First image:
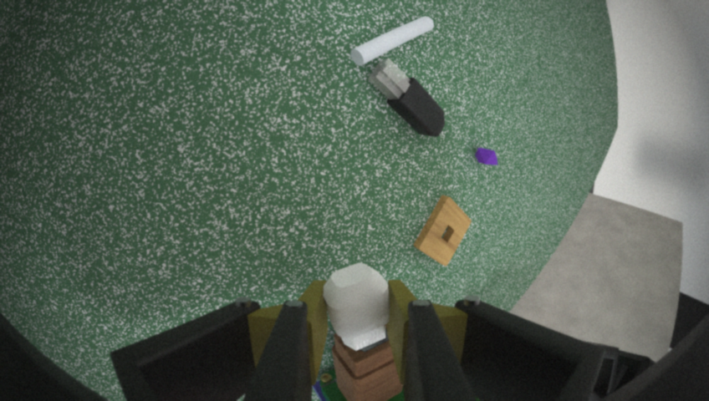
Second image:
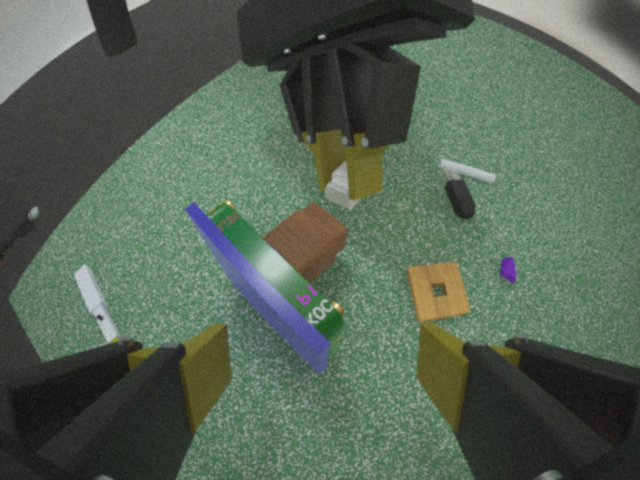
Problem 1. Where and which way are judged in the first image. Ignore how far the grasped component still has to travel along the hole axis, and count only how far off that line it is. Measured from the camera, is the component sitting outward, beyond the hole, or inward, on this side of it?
Inward
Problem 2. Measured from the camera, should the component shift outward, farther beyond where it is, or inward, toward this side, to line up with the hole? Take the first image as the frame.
Outward
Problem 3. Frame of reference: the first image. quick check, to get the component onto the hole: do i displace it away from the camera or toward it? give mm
away from the camera, 10.4 mm
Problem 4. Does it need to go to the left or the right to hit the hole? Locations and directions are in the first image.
right
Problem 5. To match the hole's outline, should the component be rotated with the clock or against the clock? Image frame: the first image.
against
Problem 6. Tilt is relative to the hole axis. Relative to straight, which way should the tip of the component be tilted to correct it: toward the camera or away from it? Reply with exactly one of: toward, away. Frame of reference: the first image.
toward
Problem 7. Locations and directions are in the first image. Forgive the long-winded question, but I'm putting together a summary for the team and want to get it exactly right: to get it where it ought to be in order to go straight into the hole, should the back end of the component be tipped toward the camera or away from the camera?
Away
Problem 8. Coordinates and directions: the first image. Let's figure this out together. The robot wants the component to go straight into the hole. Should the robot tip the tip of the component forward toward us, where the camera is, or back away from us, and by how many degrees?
Forward toward us, 4 degrees.
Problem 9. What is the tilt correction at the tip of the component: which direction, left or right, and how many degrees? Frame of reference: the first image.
Left, 6°
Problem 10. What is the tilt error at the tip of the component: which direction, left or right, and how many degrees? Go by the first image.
Right, 6°
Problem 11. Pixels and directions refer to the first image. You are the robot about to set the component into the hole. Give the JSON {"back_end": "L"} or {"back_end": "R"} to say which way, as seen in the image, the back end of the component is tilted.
{"back_end": "L"}
